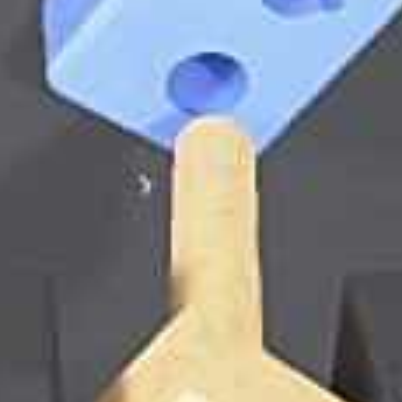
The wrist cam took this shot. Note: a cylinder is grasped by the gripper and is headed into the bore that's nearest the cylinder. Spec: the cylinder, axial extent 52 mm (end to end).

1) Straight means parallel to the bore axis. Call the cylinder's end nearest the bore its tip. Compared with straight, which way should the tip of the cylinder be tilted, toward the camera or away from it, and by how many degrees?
Toward the camera, 9°
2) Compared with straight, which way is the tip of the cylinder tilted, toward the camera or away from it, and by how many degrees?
Away from the camera, 9°
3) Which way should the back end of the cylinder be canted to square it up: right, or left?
It should be canted right.
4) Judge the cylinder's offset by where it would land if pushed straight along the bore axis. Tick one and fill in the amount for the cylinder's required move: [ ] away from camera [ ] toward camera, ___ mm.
Toward camera, 4.3 mm
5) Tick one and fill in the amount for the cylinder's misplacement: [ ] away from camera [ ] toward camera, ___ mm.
Away from camera, 4.3 mm
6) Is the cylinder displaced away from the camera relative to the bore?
Yes
